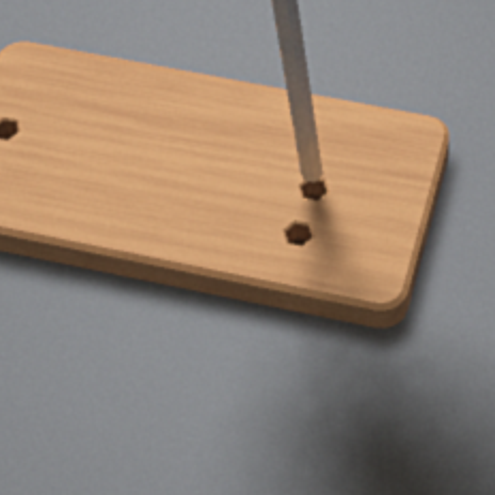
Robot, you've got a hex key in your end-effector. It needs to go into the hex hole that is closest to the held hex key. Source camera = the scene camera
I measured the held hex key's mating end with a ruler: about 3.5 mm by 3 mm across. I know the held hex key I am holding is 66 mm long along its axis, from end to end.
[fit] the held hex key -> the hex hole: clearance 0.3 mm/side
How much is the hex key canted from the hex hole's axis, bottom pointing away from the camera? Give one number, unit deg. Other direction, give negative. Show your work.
If it were straight, the hex key would be seen about 35° from end-on
It's seen about 36° from end-on
Its tail end leans 36 - 35 = 1° farther from the camera, so its bottom points closer to the camera
Answer: -1

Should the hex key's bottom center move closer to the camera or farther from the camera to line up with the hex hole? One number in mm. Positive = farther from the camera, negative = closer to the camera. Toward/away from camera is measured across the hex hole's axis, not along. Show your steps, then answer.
Bottom at [311, 173], hex hole at [313, 188]
Gap along the axis ≈ 4.1 mm
Pushed straight in, it lands at [313, 189]
Its miss has a component of 1.1 px closer to the camera
Scale that way ≈ 5.53 px/mm
Offset = 1.1 / 5.53 = 0.2 mm
Answer: 0.2

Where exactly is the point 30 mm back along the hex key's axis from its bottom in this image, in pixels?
[290, 39]

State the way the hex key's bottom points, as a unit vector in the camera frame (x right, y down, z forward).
[0.02, 0.64, 0.77]

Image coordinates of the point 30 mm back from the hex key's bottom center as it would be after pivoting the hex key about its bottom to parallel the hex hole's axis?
[298, 40]

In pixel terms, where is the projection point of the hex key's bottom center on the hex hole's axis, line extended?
[312, 172]

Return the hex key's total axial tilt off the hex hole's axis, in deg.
2°
